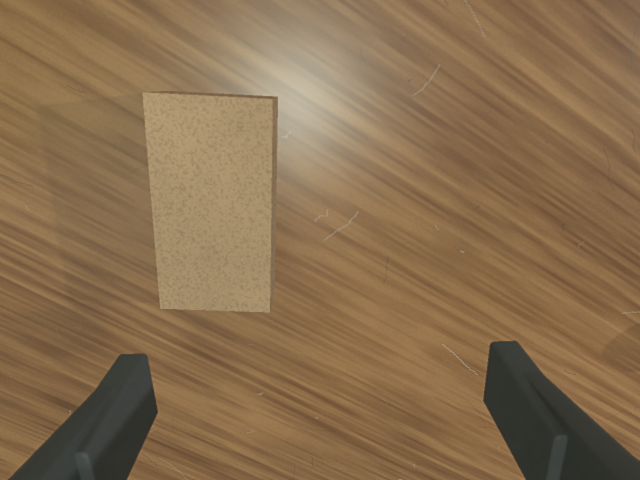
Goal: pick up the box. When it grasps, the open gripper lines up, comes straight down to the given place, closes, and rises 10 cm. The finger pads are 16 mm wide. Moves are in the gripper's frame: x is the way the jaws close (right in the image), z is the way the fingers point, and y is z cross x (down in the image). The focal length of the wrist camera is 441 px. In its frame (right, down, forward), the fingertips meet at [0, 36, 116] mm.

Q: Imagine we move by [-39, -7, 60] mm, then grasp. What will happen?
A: It's held firmly, and lifts cleanly.
